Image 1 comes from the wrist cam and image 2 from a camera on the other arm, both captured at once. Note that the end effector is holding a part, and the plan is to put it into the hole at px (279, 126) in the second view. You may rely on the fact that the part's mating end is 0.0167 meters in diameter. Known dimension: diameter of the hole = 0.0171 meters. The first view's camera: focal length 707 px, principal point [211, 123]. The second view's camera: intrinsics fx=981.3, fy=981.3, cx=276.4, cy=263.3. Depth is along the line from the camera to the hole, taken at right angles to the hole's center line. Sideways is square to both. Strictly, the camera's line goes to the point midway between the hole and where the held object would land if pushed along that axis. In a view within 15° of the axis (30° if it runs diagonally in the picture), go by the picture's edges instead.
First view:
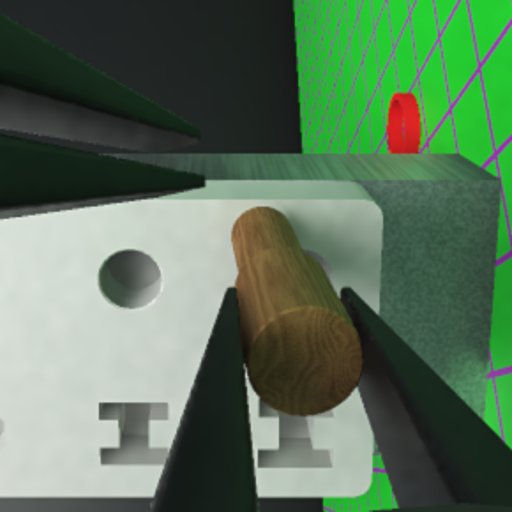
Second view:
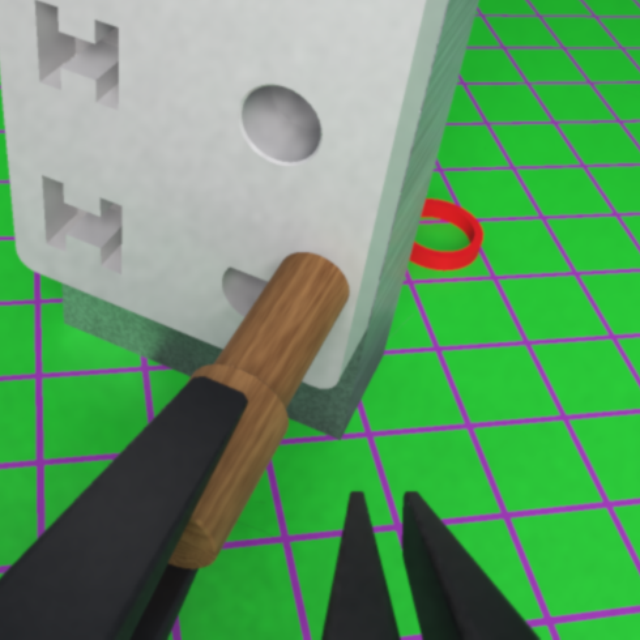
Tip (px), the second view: [314, 282]
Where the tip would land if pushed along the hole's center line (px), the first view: [261, 235]
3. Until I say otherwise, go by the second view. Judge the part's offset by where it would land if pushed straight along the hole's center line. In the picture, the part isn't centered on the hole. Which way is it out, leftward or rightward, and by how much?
Rightward, 24.7 mm
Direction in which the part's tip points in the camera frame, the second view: [0.41, -0.61, 0.68]
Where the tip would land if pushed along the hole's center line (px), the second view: [314, 280]
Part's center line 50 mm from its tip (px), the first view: [290, 317]
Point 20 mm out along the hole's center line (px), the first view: [121, 312]
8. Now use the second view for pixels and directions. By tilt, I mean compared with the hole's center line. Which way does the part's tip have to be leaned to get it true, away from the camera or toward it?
Away
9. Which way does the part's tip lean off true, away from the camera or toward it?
Toward
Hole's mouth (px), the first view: [130, 280]
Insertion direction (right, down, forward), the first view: [0.00, -0.17, 0.99]
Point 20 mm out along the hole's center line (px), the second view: [235, 178]
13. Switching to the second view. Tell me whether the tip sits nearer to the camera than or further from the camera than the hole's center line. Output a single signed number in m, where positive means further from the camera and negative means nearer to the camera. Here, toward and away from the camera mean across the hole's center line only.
0.0289
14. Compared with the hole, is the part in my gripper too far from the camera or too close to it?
It's too far from the camera.
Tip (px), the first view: [261, 235]
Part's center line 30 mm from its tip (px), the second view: [255, 377]
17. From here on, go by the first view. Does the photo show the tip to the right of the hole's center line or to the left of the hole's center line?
Right
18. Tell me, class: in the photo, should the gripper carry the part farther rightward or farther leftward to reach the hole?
It should carry it farther leftward.
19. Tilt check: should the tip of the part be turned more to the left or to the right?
right
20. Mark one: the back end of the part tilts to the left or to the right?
right
